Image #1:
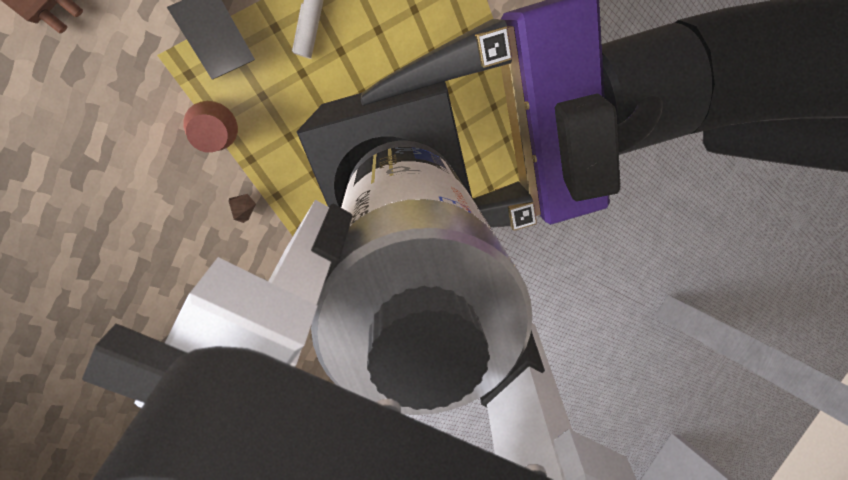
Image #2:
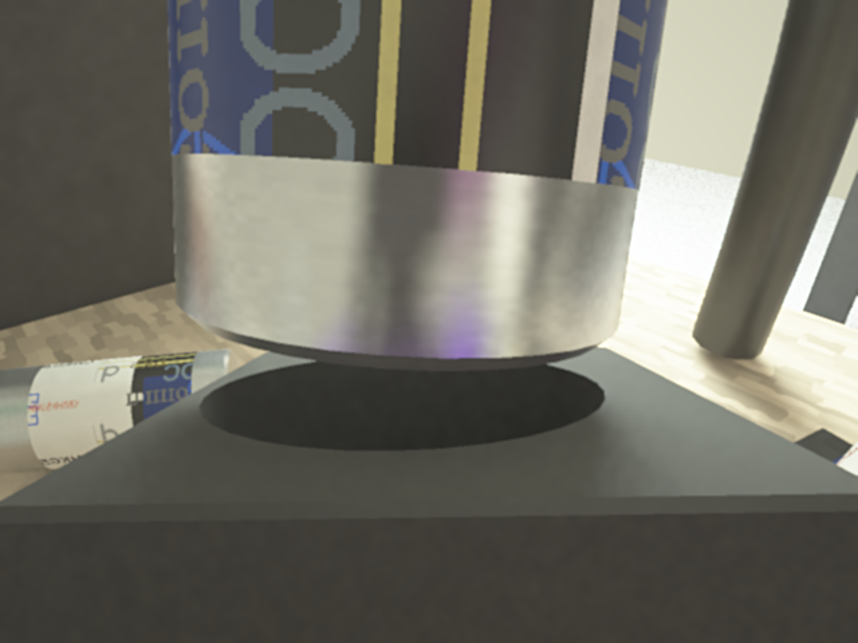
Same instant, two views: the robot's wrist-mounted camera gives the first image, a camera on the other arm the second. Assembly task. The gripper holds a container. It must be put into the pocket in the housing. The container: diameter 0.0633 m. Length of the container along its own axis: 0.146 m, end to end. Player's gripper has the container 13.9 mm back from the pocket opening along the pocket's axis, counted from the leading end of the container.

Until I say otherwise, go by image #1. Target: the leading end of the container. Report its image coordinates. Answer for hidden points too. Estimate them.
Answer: (403, 196)

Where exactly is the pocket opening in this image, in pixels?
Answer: (389, 190)

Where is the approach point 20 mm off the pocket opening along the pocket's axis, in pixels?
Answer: (387, 204)

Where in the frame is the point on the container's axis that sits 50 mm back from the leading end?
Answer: (408, 227)

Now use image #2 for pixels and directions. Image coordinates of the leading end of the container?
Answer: (401, 310)

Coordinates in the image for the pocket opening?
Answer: (405, 386)

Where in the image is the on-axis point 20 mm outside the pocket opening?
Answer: (402, 270)

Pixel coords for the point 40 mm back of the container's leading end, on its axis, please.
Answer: (419, 27)

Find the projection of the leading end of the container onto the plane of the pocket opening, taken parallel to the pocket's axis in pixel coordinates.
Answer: (403, 399)

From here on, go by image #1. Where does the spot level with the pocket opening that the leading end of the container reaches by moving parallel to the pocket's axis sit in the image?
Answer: (404, 186)

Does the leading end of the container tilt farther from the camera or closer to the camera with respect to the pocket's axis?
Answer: farther

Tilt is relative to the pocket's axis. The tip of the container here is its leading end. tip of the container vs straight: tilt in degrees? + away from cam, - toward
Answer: +7°

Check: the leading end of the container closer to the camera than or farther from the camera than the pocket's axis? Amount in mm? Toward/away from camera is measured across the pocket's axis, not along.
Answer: closer, 4 mm

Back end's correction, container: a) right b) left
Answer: b

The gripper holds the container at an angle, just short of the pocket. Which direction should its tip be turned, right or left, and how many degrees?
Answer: Right, 4 degrees

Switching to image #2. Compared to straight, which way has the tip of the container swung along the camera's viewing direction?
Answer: Away from the camera

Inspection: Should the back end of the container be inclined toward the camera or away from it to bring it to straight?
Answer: The back end should be inclined 7° away from the camera.
